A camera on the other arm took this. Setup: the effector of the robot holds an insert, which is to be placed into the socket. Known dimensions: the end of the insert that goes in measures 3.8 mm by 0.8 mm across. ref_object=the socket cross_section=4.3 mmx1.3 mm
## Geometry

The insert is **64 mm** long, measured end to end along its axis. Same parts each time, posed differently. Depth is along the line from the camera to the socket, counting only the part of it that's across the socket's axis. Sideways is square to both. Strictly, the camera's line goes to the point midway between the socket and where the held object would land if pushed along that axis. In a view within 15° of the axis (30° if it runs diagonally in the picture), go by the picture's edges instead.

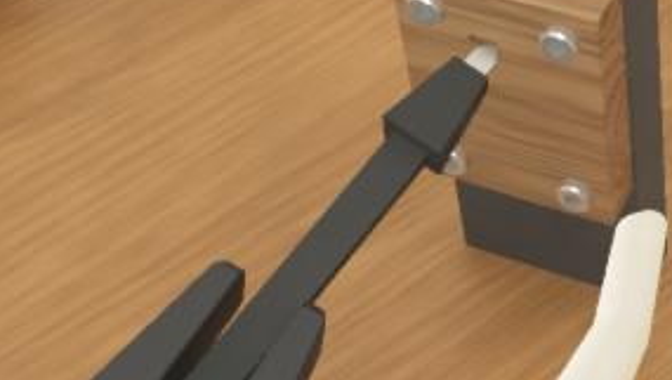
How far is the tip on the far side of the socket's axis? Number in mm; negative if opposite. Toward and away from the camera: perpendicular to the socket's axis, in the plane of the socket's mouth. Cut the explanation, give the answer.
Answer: -2.4
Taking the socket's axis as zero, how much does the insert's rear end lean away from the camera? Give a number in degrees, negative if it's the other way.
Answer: 14.6
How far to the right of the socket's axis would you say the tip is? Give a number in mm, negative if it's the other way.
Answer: 1.6

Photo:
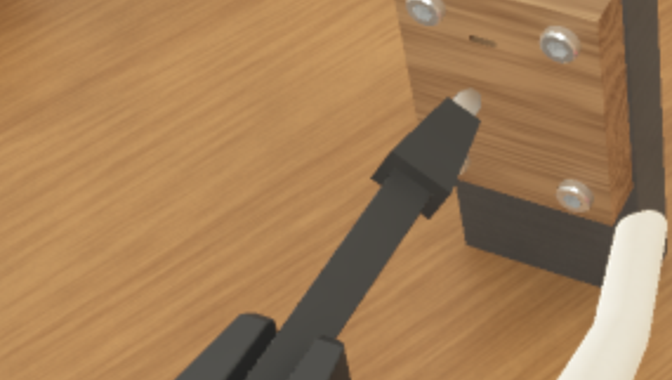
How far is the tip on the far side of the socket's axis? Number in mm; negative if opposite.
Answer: -1.6
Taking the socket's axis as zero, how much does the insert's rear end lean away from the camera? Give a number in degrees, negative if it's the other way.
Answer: -3.3
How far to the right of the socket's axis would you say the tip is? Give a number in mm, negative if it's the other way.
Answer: 3.0

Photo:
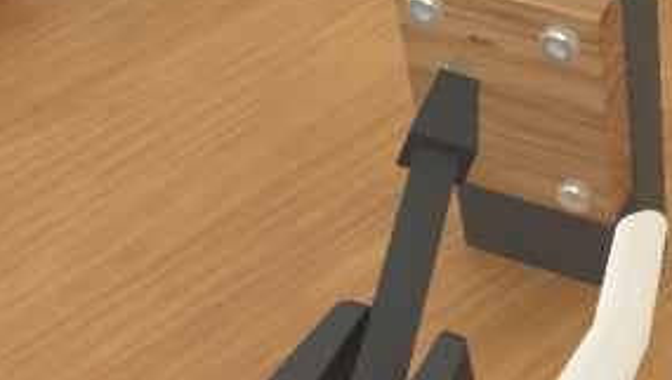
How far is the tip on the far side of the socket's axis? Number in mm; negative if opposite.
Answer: 1.2
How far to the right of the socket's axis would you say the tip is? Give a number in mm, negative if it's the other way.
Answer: -1.1

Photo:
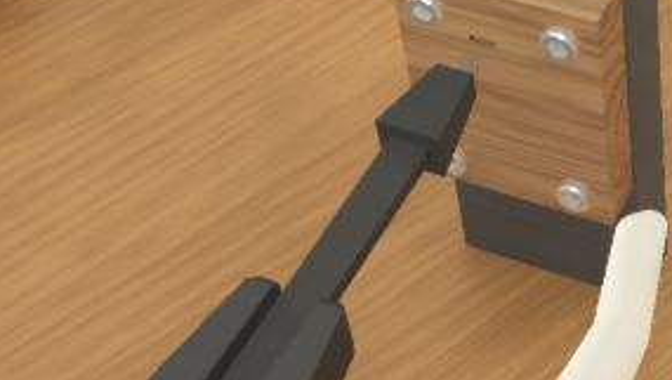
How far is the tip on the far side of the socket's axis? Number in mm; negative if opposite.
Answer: 0.0
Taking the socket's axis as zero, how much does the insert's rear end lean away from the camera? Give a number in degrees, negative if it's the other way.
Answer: 0.0
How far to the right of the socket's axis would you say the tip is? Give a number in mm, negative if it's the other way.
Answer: 0.0

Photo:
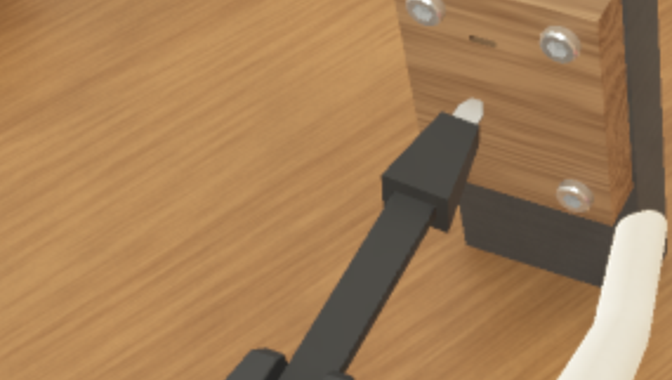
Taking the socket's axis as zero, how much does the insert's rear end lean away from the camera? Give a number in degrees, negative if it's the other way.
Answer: 1.0
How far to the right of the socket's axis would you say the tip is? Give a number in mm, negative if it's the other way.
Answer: 3.8

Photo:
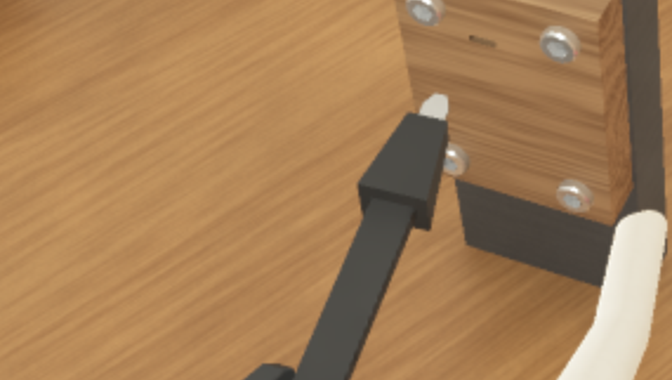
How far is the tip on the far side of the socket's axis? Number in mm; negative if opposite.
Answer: 1.2
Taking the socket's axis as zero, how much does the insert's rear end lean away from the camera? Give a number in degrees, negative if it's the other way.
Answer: 1.3
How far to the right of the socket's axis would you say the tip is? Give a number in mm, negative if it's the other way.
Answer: -0.6
